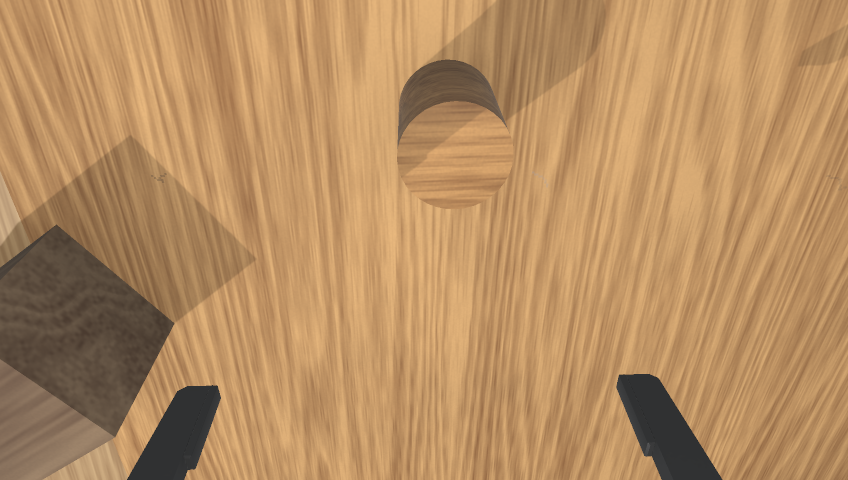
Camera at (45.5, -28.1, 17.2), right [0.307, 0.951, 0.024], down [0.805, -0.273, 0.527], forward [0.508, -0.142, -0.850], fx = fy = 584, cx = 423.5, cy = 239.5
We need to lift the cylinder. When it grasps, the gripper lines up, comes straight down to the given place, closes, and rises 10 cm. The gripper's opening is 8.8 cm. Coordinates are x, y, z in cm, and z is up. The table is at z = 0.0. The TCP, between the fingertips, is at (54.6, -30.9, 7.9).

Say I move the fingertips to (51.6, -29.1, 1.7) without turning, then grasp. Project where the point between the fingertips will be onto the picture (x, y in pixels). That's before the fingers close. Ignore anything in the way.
(445, 134)

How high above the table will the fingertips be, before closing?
1.7 cm

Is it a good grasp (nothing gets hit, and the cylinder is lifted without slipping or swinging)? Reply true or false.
true
